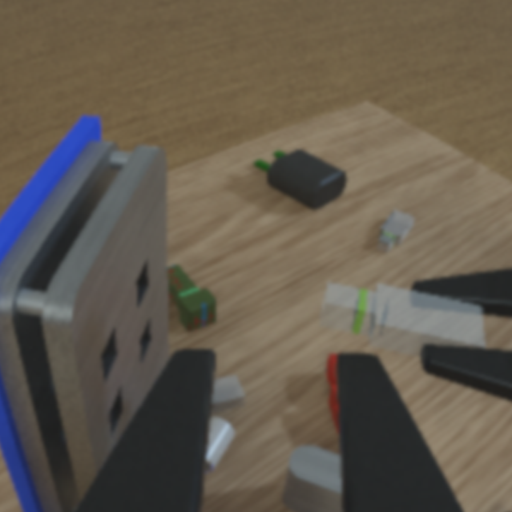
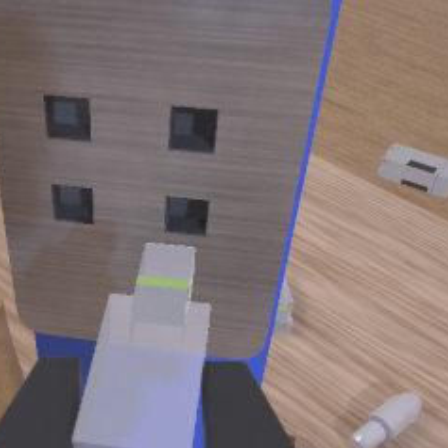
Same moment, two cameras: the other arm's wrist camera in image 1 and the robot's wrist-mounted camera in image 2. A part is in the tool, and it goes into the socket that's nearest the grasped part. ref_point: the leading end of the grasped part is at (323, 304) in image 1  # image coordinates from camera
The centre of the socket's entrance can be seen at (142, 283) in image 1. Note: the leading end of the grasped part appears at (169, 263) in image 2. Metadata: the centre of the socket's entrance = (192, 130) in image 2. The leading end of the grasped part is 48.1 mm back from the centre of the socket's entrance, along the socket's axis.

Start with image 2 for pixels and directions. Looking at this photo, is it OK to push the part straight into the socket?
No. Shift the part 2 mm to the left and 3 mm away from the viewer. Then push it straight in.
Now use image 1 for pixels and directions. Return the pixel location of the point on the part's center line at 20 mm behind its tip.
(398, 319)
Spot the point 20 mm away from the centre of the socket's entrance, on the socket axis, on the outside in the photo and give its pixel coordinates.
(215, 296)
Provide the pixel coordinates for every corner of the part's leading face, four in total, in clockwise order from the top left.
(327, 283), (324, 302), (319, 325), (322, 305)
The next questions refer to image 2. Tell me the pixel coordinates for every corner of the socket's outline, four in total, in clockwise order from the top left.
(171, 107), (217, 111), (212, 152), (169, 148)
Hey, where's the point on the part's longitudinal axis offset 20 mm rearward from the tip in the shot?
(153, 348)
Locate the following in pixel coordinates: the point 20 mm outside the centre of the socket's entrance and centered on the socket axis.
(179, 182)
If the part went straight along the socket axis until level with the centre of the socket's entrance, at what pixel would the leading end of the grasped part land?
(203, 121)
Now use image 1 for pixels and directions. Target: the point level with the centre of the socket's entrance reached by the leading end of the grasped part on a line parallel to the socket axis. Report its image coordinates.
(144, 272)
